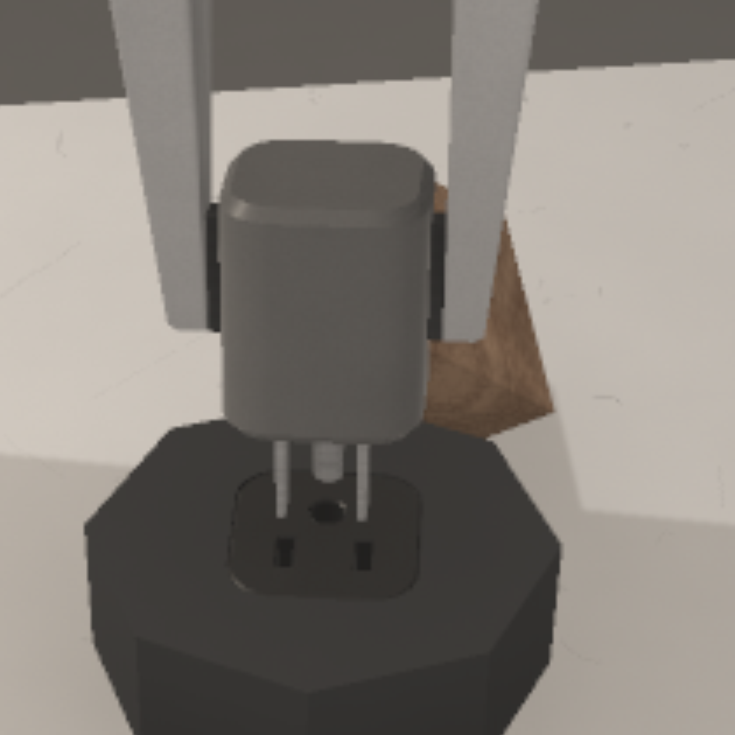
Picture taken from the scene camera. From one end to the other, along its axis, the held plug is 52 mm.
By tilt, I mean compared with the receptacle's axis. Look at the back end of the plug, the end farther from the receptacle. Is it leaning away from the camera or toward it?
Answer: Away

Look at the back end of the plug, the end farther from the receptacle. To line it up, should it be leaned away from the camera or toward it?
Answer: Toward it
